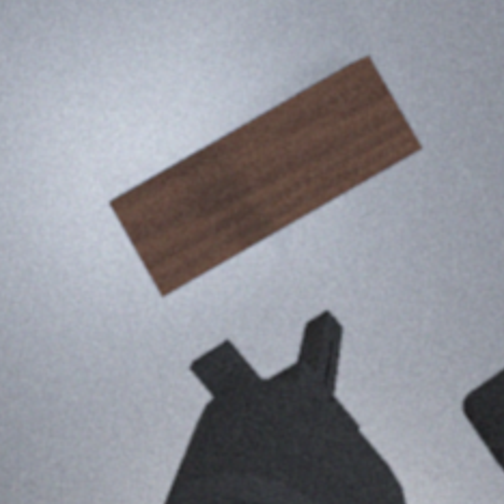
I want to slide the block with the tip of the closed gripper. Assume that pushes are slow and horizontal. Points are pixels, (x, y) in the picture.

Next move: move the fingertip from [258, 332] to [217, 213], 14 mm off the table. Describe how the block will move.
It slides, and turns clockwise by about 15° (seen from above).
